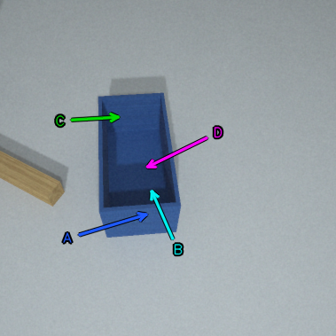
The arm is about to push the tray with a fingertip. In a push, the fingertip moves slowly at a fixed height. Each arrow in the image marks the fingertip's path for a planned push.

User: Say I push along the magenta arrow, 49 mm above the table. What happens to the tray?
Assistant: It slides, and turns clockwise by about 25° (seen from above).
